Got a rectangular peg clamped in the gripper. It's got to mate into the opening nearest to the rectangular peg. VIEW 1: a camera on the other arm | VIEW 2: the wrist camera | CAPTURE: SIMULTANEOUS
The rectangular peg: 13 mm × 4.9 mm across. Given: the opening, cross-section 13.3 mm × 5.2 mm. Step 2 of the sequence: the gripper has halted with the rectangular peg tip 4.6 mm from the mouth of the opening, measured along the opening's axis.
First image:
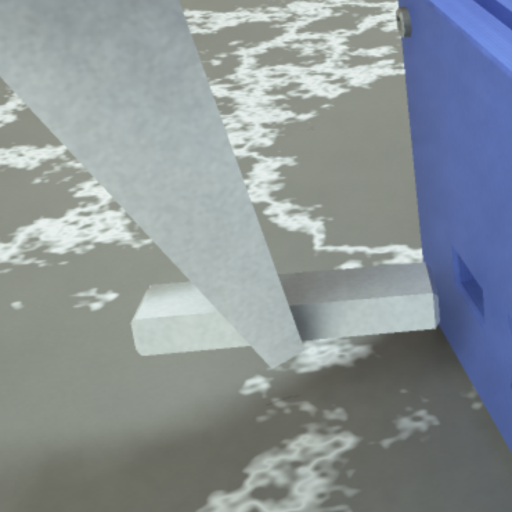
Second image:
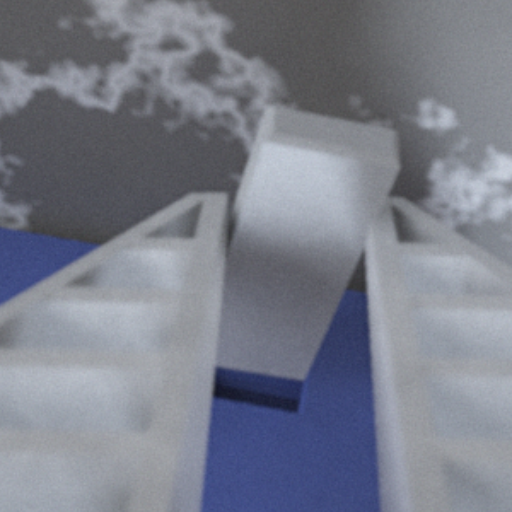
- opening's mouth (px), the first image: [468, 287]
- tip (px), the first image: [435, 293]
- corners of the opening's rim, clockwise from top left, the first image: [453, 249], [481, 292], [483, 327], [455, 283]
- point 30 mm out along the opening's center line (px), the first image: [242, 331]
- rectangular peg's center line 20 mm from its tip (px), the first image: [282, 307]
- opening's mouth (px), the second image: [246, 380]
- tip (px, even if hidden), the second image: [248, 356]
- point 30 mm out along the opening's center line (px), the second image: [261, 201]
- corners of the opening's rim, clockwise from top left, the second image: [195, 353], [305, 373], [298, 409], [185, 388]
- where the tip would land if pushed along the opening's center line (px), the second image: [246, 380]
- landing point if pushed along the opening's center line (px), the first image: [468, 287]
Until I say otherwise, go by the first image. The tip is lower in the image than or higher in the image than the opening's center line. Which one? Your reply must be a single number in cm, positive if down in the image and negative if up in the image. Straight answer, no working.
0.0
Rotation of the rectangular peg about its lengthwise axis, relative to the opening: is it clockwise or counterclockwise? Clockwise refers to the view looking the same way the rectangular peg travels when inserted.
counterclockwise
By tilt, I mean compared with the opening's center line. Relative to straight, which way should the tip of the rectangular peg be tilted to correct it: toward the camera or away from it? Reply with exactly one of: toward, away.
away
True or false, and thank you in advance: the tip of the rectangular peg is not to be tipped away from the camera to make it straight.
False
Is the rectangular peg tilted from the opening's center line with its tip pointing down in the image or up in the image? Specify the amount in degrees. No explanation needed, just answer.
6° down
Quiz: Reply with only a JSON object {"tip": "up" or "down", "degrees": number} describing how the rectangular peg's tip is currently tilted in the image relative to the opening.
{"tip": "down", "degrees": 6}
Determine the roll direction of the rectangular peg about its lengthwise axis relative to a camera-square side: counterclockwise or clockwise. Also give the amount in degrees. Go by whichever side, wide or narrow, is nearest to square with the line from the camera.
20° clockwise
